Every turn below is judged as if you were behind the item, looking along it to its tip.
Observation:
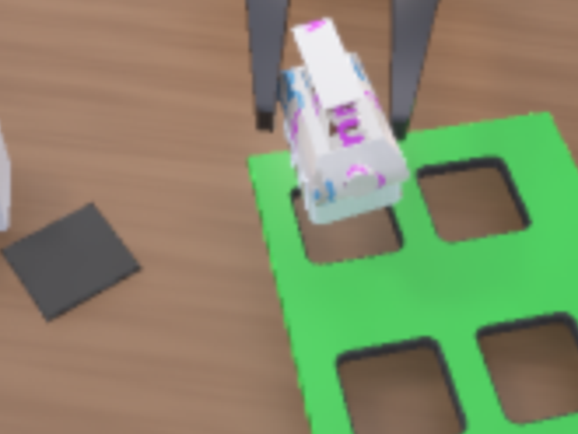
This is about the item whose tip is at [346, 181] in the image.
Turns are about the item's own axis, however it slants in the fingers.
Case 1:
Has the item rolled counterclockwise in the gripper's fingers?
yes
